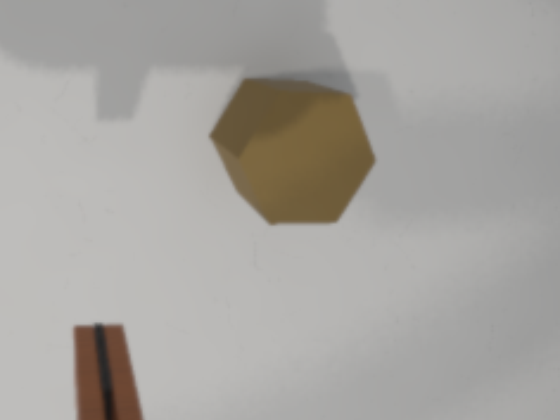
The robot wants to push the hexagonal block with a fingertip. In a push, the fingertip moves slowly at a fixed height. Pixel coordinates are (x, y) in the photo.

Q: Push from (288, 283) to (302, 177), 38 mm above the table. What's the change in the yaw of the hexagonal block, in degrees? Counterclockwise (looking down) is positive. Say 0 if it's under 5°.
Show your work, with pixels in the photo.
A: In the photo, it goes mostly up.
The center of mass is at (290, 147). Projected to the push's height, it's at (306, 156).
The push's line passes through the center of mass.
Pushing up, through the center of mass, slides it with almost no turn.
Answer: 0
